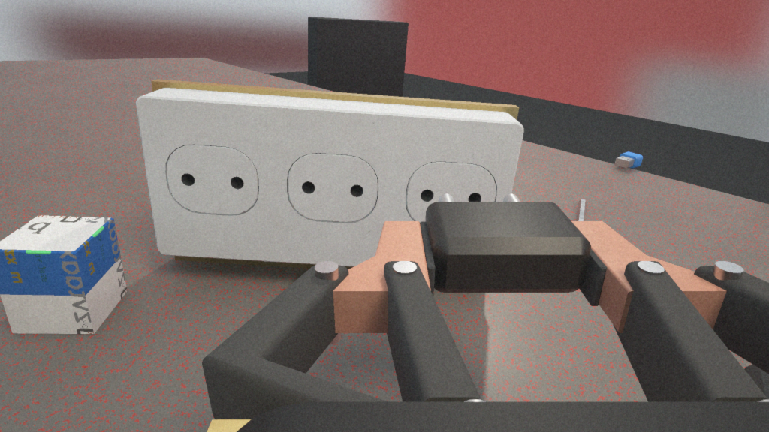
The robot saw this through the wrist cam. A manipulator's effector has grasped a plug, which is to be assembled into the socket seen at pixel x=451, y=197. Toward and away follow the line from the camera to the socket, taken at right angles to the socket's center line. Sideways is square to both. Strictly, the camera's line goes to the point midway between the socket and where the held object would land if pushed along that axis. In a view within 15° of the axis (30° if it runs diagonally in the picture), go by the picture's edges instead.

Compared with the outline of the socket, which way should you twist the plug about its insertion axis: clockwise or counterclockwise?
Twist it clockwise.
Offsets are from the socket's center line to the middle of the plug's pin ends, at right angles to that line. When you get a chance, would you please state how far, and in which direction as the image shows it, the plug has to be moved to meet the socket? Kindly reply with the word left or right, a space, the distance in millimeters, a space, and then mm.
left 7.9 mm
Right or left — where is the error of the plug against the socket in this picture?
Right
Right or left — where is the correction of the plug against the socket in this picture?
Left
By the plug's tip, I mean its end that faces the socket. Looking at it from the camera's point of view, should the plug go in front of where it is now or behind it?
behind
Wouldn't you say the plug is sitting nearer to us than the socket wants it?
Yes
